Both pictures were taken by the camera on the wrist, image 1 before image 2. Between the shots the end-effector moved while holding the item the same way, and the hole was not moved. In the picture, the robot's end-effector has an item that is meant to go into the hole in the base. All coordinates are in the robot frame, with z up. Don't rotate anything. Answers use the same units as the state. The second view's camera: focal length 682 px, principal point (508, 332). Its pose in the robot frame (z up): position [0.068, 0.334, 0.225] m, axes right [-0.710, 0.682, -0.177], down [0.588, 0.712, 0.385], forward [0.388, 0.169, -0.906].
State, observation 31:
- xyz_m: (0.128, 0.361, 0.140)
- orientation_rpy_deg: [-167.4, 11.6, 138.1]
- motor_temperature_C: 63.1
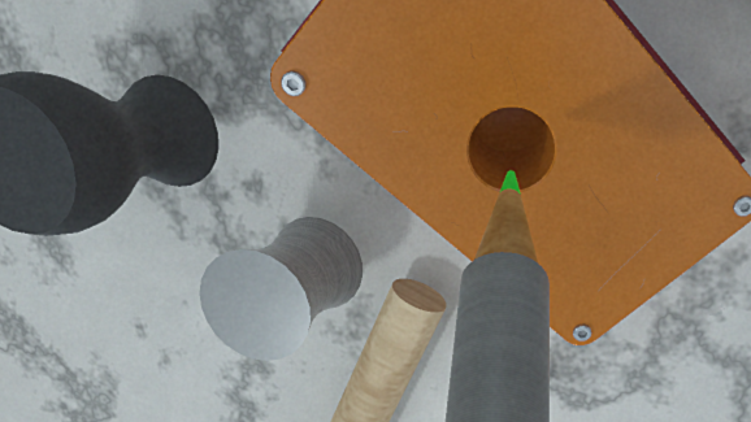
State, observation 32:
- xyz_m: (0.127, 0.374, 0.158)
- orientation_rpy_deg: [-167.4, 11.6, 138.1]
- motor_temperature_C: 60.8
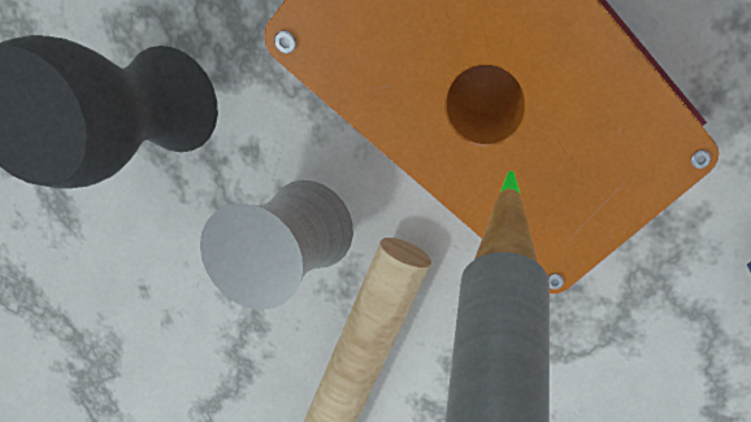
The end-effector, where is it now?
(0.127, 0.374, 0.158)
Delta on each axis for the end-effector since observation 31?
(-0.001, 0.013, 0.018)
